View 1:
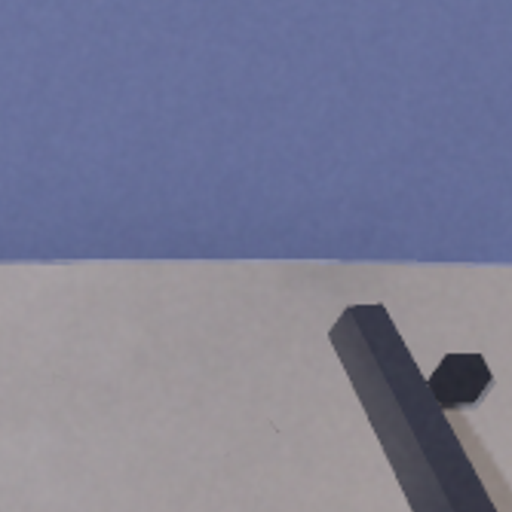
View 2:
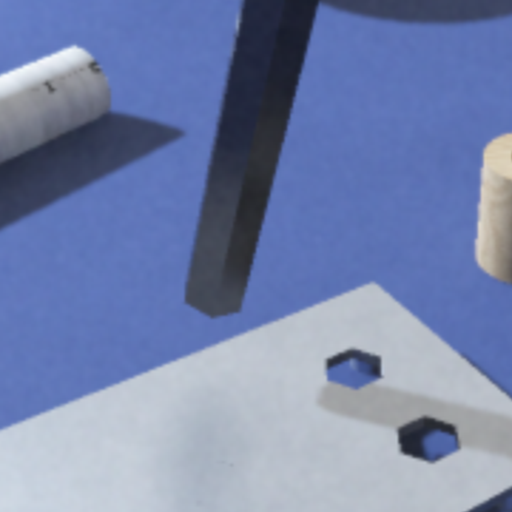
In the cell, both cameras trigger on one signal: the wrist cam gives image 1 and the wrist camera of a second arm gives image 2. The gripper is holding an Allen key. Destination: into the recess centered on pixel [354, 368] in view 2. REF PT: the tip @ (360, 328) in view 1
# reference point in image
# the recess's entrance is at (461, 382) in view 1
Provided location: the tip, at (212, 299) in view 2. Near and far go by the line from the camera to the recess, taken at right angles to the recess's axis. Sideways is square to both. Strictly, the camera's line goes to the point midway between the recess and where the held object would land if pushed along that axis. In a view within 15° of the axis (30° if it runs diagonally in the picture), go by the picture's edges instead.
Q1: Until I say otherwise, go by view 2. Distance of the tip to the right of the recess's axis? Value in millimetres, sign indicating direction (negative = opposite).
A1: -19
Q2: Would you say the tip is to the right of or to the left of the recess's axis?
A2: left
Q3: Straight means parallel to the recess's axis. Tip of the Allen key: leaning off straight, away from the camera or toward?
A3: Away
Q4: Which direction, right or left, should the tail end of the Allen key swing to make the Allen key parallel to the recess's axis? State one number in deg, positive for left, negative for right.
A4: 15.7
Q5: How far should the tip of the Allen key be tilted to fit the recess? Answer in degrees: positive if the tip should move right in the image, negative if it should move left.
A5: +15.7°
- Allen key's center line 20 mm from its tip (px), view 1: (413, 429)
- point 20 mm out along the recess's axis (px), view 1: (491, 447)
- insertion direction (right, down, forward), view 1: [0.00, -0.50, 0.87]
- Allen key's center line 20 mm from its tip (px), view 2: (239, 179)
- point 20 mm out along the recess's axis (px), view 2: (351, 250)
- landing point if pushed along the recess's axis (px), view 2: (221, 364)
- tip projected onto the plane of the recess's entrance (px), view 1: (350, 297)
